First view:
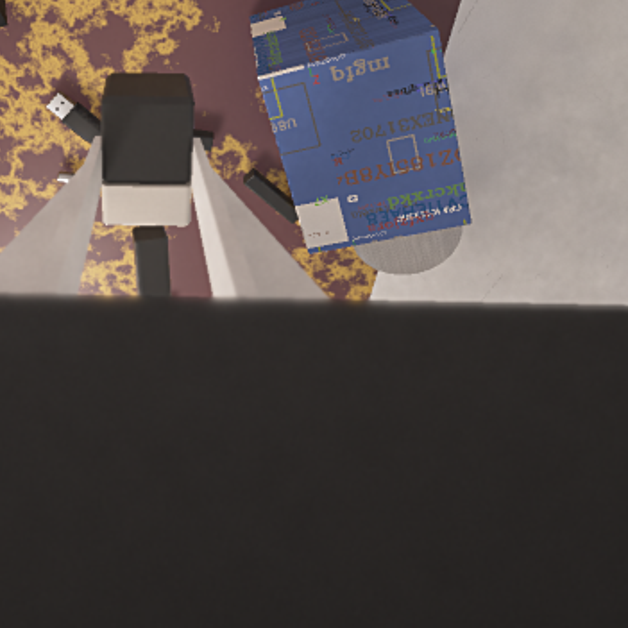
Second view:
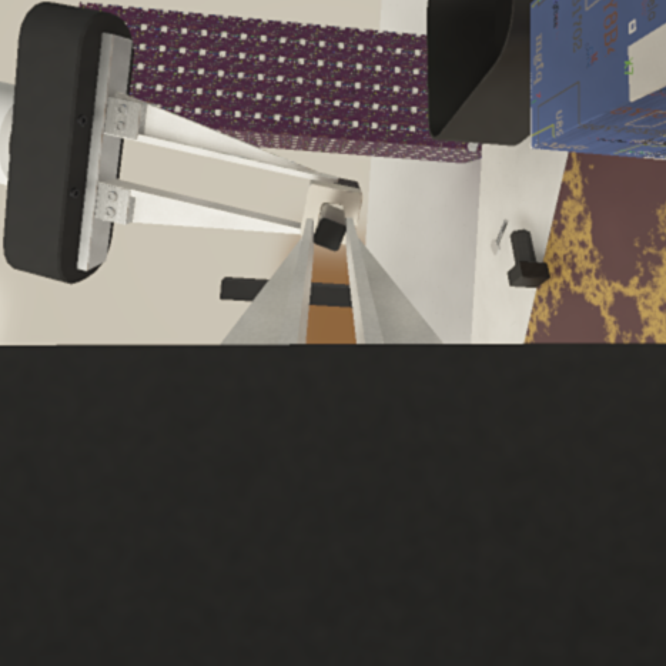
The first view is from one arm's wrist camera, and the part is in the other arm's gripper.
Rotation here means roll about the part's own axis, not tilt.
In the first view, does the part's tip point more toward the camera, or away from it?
toward
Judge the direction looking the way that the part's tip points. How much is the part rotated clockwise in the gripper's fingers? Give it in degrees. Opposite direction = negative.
22
